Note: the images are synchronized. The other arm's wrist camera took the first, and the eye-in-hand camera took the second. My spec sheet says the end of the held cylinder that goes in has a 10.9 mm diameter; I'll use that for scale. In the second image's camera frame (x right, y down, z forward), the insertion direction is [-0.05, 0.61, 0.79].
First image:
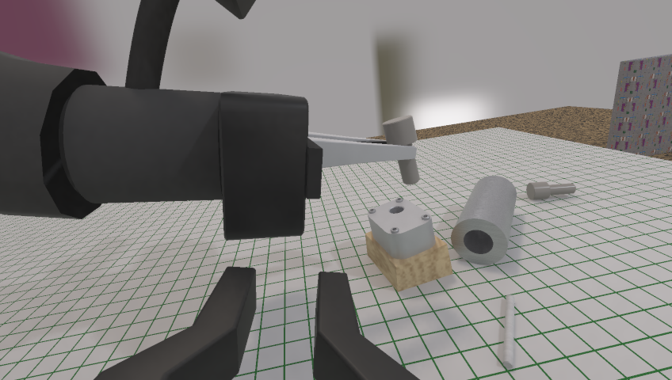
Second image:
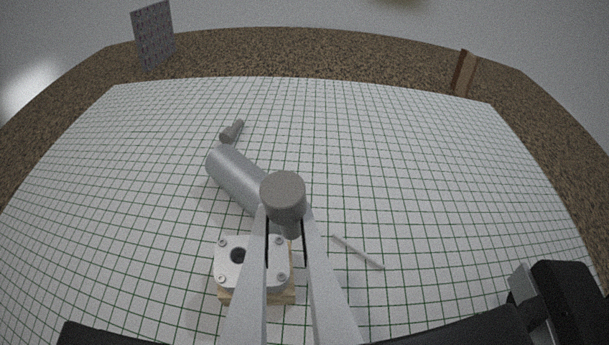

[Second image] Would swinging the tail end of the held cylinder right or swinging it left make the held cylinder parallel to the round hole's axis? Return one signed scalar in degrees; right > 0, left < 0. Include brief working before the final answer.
Tip at (291, 231)
30 mm back along its center line: (285, 202)
If it were straight, that would be at (292, 202)
The difference has a component of 6.9 px left
At about 2.31 px/mm, that's 6.9 / 2.31 = 3.0 mm
Its tail end leans asin(3.0 / 30) = 6° that way, so its tip points right
Answer: 6

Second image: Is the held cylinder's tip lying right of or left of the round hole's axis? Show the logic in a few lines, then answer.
Tip at (291, 231), round hole at (238, 255)
Gap along the axis ≈ 33.8 mm
Pushed straight in, it lands at (291, 253)
Its miss has a component of 51.9 px right
Scale that way ≈ 1.55 px/mm
Offset = 51.9 / 1.55 = 33.5 mm
Answer: Right
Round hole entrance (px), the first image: (396, 209)
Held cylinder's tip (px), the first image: (411, 182)
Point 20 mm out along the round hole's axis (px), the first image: (391, 186)
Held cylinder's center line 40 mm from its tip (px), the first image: (397, 121)
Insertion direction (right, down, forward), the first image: [0.26, 0.90, 0.35]
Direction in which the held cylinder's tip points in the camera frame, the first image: [0.29, 0.92, 0.26]
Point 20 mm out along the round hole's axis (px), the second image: (232, 243)
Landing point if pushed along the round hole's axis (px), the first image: (420, 227)

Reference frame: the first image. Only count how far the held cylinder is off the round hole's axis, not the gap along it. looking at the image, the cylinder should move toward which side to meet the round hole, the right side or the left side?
the left side

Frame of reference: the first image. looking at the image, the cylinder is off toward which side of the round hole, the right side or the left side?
the right side

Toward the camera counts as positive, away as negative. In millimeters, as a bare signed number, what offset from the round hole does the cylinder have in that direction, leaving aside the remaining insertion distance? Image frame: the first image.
31.2

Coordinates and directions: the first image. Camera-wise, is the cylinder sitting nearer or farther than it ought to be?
nearer

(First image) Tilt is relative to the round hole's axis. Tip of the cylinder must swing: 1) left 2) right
1

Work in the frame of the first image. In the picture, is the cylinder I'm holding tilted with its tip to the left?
No
